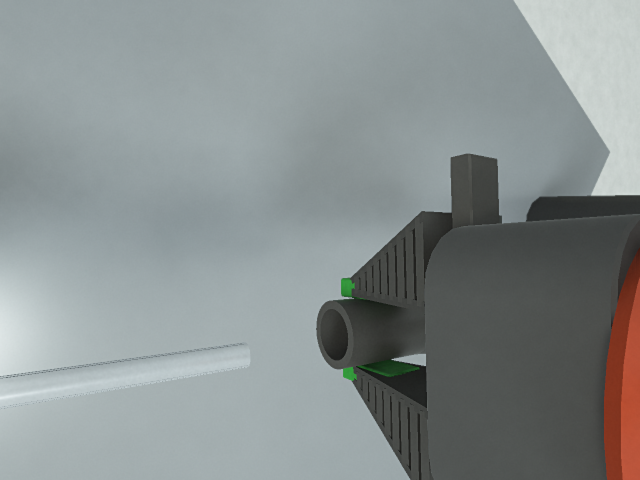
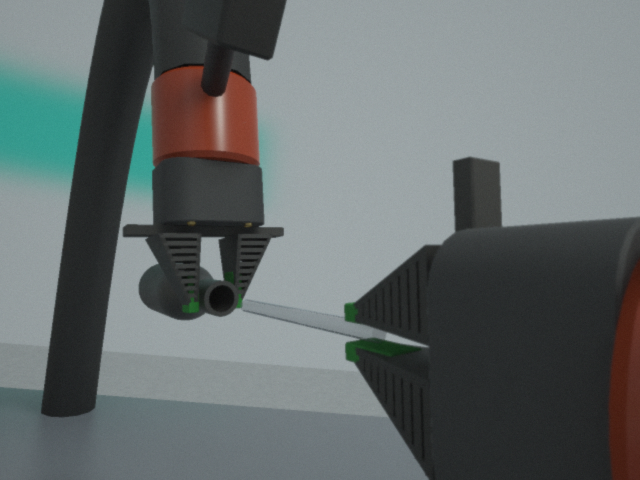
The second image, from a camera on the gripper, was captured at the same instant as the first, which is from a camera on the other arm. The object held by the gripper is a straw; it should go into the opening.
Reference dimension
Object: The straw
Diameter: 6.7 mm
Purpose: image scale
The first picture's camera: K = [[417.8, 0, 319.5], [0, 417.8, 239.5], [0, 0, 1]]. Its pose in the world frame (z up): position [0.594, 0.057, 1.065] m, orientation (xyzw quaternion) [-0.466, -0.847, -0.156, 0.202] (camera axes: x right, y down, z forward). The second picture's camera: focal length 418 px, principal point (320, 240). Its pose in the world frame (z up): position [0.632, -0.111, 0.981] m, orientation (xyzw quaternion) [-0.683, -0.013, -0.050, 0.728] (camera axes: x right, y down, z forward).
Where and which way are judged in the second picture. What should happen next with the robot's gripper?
It's lined up and straight, so guide it straight in.
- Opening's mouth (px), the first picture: (333, 334)
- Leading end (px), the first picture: (245, 354)
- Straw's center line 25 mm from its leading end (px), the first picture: (149, 369)
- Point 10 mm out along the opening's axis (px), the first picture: (305, 338)
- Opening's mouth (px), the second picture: (221, 298)
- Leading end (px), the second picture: (246, 305)
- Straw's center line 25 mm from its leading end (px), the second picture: (268, 310)
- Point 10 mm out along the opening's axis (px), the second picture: (228, 299)
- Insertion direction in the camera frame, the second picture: [-0.57, 0.04, 0.82]
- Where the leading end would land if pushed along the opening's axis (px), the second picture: (226, 301)
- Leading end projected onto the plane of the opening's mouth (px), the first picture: (330, 341)
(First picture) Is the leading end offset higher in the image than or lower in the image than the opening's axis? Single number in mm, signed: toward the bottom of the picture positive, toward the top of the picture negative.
+2.0
